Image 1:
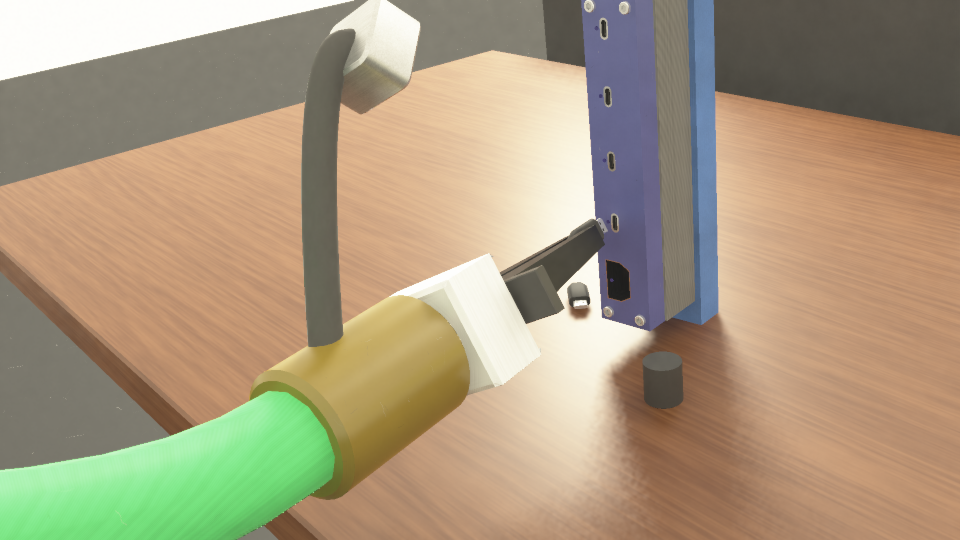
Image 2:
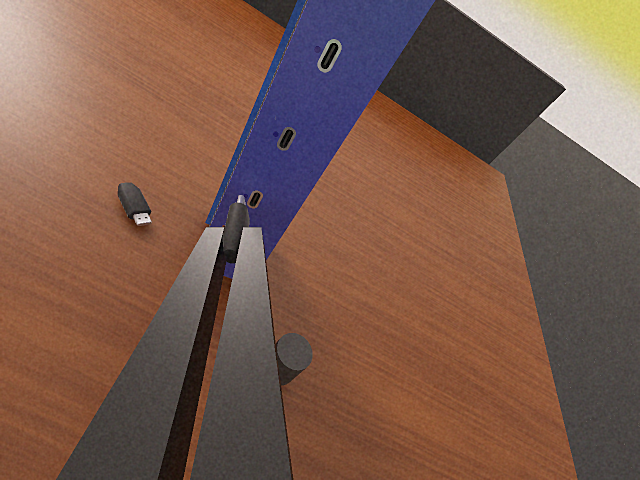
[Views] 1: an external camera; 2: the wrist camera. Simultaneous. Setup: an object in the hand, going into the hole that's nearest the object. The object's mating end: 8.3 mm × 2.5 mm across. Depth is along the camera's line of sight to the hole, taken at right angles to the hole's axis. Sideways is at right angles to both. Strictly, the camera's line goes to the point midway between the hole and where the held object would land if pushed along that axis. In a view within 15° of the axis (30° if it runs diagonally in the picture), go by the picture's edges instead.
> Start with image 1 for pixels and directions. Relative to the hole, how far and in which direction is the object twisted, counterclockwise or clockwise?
It's twisted 27° counterclockwise.
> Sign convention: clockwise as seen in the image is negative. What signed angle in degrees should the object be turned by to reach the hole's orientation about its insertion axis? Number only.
-27
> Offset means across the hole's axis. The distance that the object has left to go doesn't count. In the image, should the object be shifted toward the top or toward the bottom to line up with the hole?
Toward the bottom
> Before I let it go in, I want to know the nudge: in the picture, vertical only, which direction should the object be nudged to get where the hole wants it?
Down
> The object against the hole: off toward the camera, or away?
away
